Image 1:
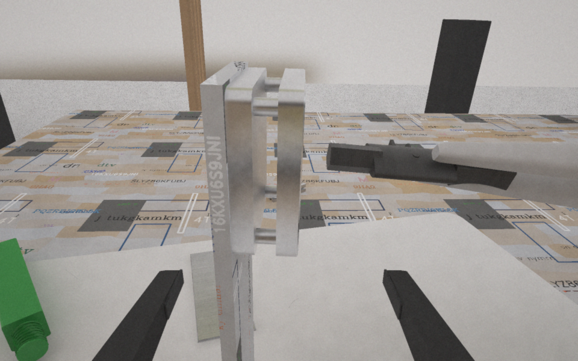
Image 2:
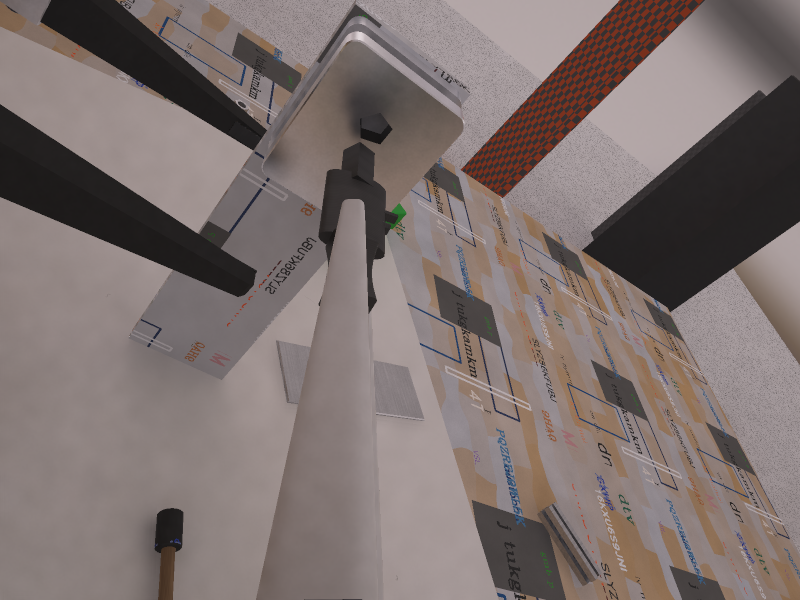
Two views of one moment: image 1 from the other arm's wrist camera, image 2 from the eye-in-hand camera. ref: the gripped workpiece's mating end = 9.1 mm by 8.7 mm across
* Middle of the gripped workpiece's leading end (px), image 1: [328, 156]
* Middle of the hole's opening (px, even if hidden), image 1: [302, 136]
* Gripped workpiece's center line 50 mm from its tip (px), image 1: [477, 169]
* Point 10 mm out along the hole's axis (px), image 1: [333, 137]
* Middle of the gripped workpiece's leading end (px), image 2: [358, 155]
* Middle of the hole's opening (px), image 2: [374, 128]
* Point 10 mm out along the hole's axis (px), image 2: [373, 144]
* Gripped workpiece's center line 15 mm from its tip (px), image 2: [356, 186]
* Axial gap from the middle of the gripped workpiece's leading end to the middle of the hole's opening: 8.7 mm
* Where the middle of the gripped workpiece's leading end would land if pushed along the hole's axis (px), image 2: [360, 141]
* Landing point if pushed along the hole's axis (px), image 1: [301, 155]

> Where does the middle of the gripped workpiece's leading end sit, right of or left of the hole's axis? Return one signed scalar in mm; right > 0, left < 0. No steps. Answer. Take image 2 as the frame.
-4.0

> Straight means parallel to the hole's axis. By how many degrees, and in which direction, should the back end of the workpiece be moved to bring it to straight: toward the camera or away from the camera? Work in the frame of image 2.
5°, toward the camera

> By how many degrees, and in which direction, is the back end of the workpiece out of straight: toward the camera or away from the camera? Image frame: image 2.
5°, away from the camera

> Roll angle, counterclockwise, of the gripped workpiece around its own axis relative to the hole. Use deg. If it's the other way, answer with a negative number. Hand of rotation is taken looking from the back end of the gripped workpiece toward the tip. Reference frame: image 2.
13

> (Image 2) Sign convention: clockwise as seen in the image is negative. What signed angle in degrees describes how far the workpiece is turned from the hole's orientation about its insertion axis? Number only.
13

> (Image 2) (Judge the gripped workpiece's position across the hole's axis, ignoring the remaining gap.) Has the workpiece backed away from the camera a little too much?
Yes

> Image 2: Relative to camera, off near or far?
Far

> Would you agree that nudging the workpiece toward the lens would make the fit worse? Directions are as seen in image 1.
No

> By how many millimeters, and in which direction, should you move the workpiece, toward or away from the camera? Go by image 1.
1.0 mm toward the camera
